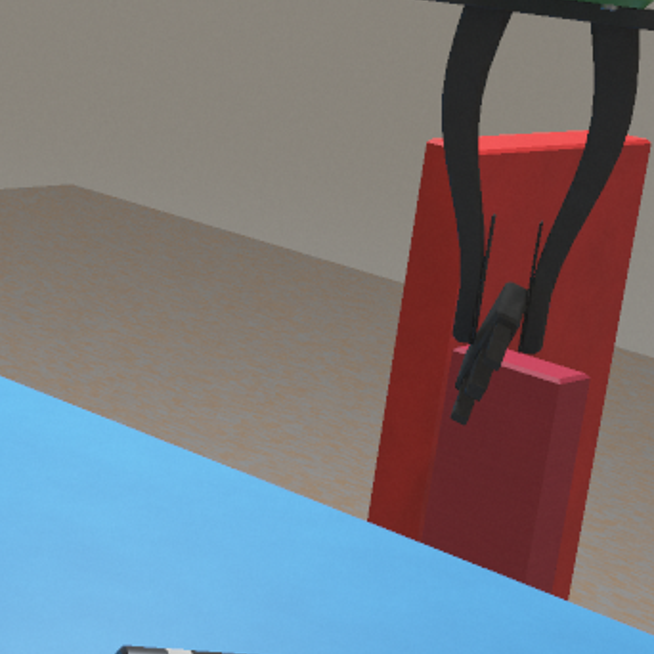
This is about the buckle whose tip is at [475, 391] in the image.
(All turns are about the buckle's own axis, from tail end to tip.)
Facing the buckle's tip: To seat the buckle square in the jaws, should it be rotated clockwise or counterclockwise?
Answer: counterclockwise
